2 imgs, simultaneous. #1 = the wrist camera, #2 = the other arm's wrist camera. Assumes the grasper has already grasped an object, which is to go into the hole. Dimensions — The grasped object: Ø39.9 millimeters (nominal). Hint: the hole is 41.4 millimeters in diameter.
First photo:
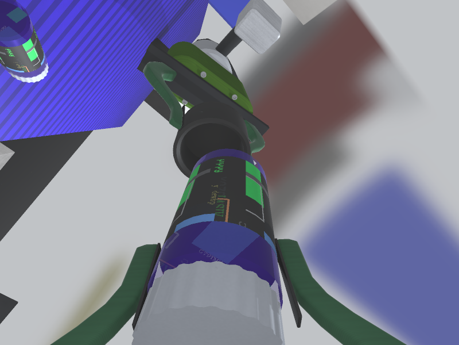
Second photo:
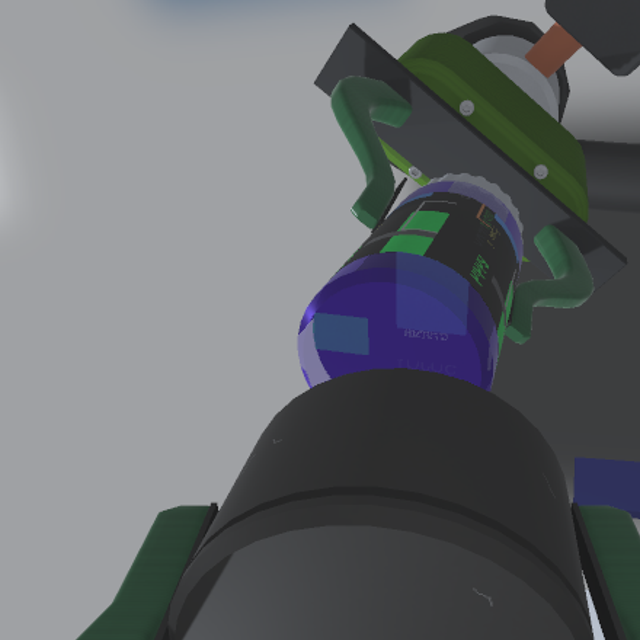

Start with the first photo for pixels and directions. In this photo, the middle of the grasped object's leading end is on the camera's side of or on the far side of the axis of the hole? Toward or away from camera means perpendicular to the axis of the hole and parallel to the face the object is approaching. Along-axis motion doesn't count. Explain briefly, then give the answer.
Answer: The first photo: leading end at (228,181), hole at (212,154)
The second photo: leading end at (389,367), hole at (404,509)
Let g be the gap along the axis, d the offset away from the first photo's camera, and s the offset to the right in the first photo
s ≈ 9.8 mm
In the first photo it looks 13.9 mm out along the axis: 0.51 g + 0.86 d - 0.05 s = 13.9
In the second photo it looks 26.0 mm out along the axis: 0.66 g - 0.66 d + 0.36 s = 26.0
Solving: g = 31.9 mm, d = -2.2 mm
Final answer: Camera's side

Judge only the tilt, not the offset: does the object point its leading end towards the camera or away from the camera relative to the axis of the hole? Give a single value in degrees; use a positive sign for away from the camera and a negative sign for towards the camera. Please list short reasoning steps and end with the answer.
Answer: If it were straight, the object would be seen about 37° from end-on
It's seen about 31° from end-on
Its tail end leans 37 - 31 = 6° towards the camera, so its leading end points away from the camera
Final answer: 6

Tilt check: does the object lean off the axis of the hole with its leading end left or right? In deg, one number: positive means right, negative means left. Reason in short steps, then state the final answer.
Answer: Leading end at (228,181)
50 mm back along its center line: (220,252)
If it were straight, that would be at (231,262)
The difference has a component of 11.8 px left
At about 2.73 px/mm, that's 11.8 / 2.73 = 4.3 mm
Its tail end leans asin(4.3 / 50) = 5° that way, so its leading end points right
Final answer: 5
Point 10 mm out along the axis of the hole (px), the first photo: (211,162)
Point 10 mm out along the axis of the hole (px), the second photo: (411,470)
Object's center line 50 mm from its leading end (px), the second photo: (439,274)
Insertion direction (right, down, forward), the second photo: [-0.11, 0.44, -0.89]
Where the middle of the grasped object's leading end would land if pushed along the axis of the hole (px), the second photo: (361,467)
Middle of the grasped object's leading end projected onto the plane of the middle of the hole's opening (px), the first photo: (227,151)
